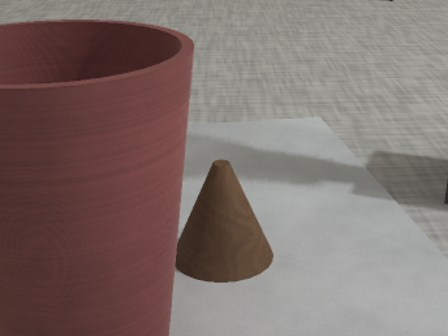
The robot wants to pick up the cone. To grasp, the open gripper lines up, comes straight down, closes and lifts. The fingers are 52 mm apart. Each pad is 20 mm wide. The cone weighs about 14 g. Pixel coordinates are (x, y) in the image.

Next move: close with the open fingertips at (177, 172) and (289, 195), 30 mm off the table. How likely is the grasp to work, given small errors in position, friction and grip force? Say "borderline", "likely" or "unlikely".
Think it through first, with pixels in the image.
Way in: clear.
The fingers overlap it by 12 mm from their tips.
Width at the pads: 16 mm
Once gripped, the pads press on it about 25° from head-on.
Weight: about 14 g
Center of mass: (222, 229), 3 mm horizontally from the middle of where it's gripped
The pads can hold that.
Answer: likely
